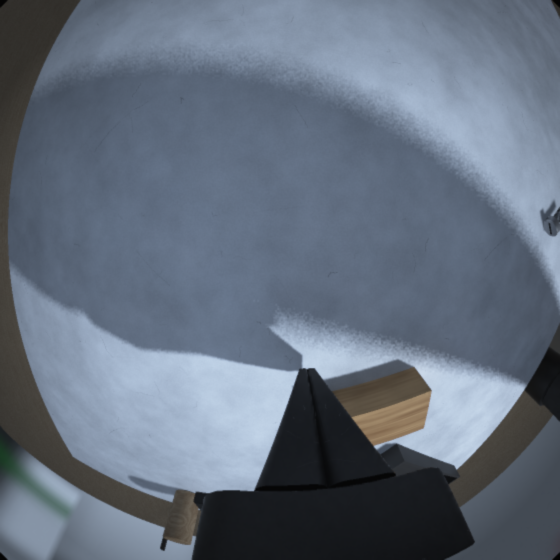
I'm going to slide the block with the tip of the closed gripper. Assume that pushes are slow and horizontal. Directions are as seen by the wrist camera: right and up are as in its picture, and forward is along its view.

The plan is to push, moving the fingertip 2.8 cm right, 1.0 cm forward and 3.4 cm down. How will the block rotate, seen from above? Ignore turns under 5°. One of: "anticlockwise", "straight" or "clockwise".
anticlockwise
